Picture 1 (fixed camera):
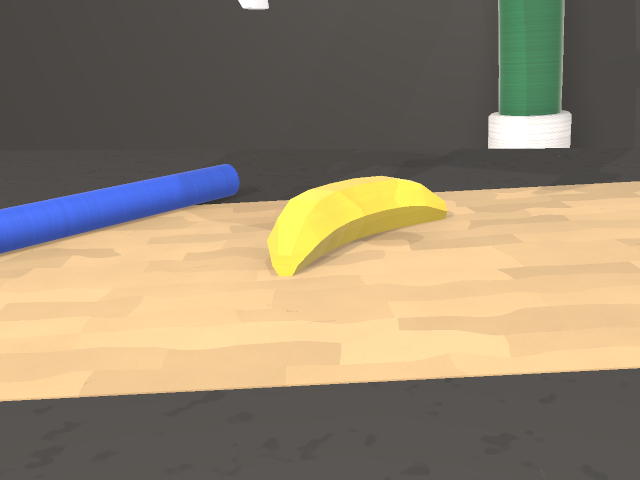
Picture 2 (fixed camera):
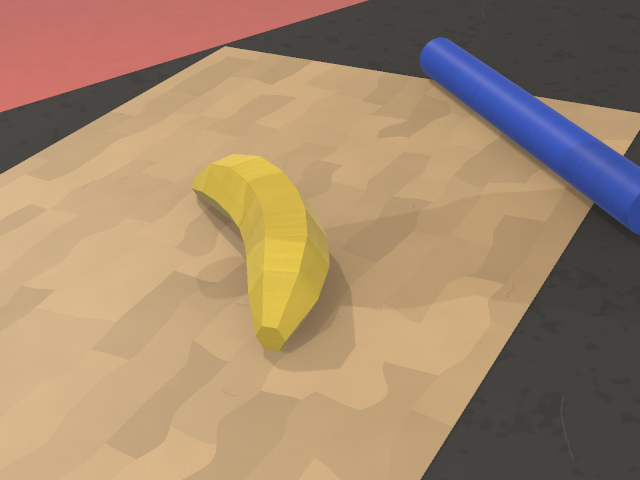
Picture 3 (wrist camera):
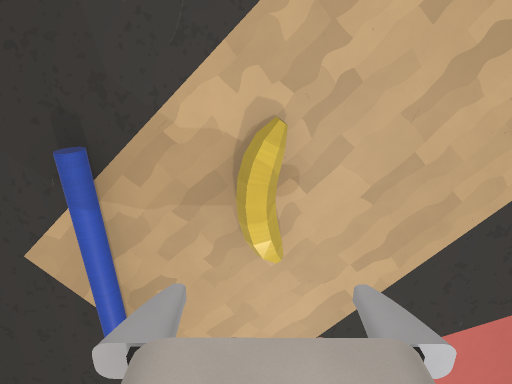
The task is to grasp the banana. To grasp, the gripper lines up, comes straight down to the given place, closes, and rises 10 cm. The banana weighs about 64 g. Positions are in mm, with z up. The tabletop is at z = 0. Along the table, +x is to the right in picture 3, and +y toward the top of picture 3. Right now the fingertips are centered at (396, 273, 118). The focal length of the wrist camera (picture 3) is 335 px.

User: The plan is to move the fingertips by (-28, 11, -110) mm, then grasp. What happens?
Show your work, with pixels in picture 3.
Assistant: Open fingertips: (176, 198) and (285, 199)
Their height above the table: 8 mm
Way in: clear.
The fingers overlap it by 20 mm from their tips.
Width at the pads: 32 mm
Once gripped, the pads press on it about 5° from head-on.
Weight: about 64 g
Center of mass: (261, 199), 4 mm horizontally from the middle of where it's gripped
The pads can hold that.
Answer: It's held firmly, and lifts cleanly.

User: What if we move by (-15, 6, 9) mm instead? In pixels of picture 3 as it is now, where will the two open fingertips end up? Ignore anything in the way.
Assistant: (152, 294) and (330, 295)

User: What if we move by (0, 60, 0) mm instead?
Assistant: (176, 191) and (366, 192)

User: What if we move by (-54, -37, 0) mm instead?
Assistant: (98, 345) and (254, 346)

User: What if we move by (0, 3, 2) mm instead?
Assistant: (185, 290) and (354, 291)

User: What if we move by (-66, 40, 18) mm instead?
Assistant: (26, 247) and (228, 248)

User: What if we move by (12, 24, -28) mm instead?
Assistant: (212, 229) and (365, 230)

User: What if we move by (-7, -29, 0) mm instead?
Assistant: (177, 333) and (335, 334)
